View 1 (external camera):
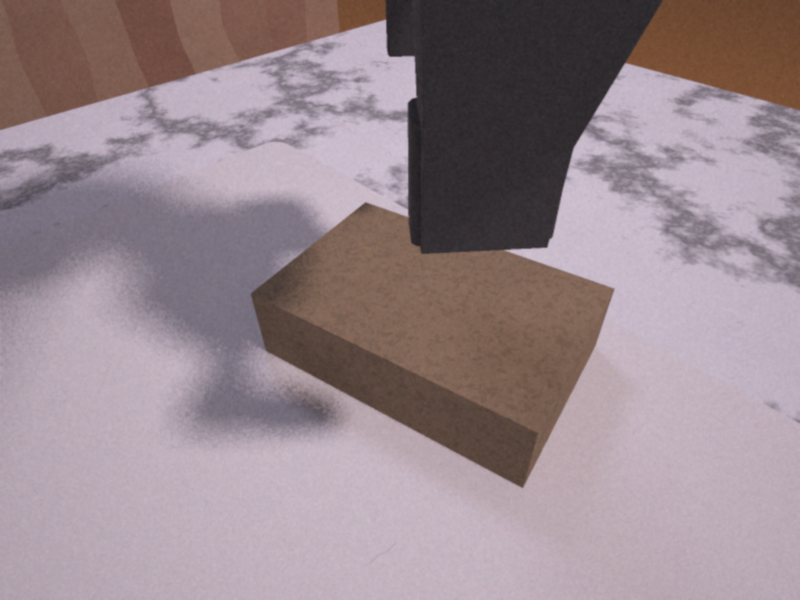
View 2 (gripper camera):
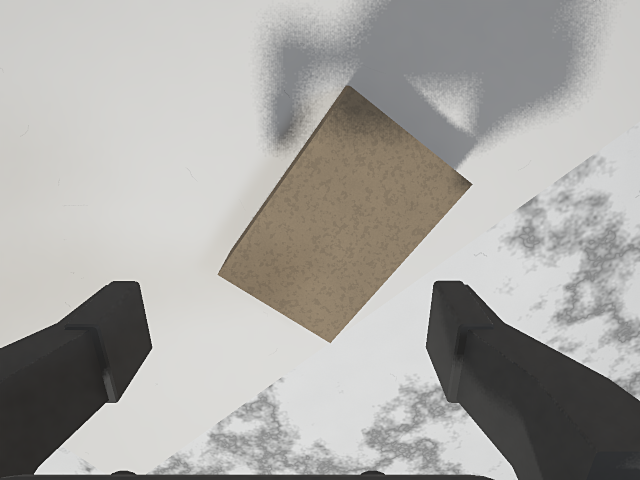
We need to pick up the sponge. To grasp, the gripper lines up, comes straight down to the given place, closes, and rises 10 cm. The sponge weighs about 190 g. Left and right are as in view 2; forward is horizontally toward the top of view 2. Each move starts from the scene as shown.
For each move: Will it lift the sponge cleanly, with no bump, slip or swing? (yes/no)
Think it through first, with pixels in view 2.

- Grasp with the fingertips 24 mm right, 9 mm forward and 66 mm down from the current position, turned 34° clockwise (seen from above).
Open fingertips: (271, 163) and (423, 264)
Their height above the table: 36 mm
Way in: clear.
Between the pads: nothing. They close 6 mm short of it.
Answer: no

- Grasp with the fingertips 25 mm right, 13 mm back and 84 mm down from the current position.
Open fingertips: (268, 245) and (431, 245)
Their height above the table: 18 mm
Way in: a finger hits the sponge at (265, 275).
Answer: no

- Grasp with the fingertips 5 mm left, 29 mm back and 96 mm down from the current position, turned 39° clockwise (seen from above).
Open fingertips: (230, 219) and (350, 306)
Their height above the table: 7 mm
Way in: clear.
The fingers overlap it by 23 mm from their tips.
Width at the pads: 70 mm
Once gripped, the pads press on it head-on.
Weight: about 190 g
Center of mass: (337, 221), 38 mm horizontally from the middle of where it's gripped
The pads can hold that.
Answer: yes

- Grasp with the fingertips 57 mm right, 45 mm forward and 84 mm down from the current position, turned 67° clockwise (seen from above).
Open fingertips: (393, 36) and (449, 212)
Their height above the table: 19 mm
Way in: clear.
The fingers overlap it by 12 mm from their tips.
They meet a corner or a slope.
That's too steep for friction to hold.
Answer: no

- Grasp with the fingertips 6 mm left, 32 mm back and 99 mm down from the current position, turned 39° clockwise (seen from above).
Open fingertips: (231, 223) and (348, 307)
Their height above the table: 3 mm
Way in: clear.
The fingers overlap it by 27 mm from their tips.
Width at the pads: 71 mm
Once gripped, the pads press on it head-on.
Weight: about 190 g
Center of mass: (337, 221), 41 mm horizontally from the middle of where it's gripped
The pads can hold that.
Answer: yes

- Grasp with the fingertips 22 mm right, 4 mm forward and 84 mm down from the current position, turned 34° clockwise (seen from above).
Open fingertips: (271, 167) and (410, 258)
Their height above the table: 19 mm
Way in: clear.
The fingers overlap it by 12 mm from their tips.
Width at the pads: 70 mm
Once gripped, the pads press on it head-on.
Weight: about 190 g
Center of mass: (337, 221), 6 mm horizontally from the middle of where it's gripped
The pads can hold that.
Answer: yes

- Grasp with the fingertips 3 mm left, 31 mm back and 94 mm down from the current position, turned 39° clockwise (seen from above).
Open fingertips: (234, 223) and (354, 309)
Their height above the table: 8 mm
Way in: clear.
The fingers overlap it by 22 mm from their tips.
Width at the pads: 71 mm
Once gripped, the pads press on it head-on.
Weight: about 190 g
Center of mass: (337, 221), 38 mm horizontally from the middle of where it's gripped
The pads can hold that.
Answer: yes

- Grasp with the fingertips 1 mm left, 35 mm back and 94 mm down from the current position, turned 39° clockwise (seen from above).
Open fingertips: (238, 230) and (357, 315)
Their height above the table: 8 mm
Way in: clear.
The fingers overlap it by 22 mm from their tips.
Width at the pads: 72 mm
Once gripped, the pads press on it head-on.
Weight: about 190 g
Center of mass: (337, 221), 40 mm horizontally from the middle of where it's gripped
The pads can hold that.
Answer: yes
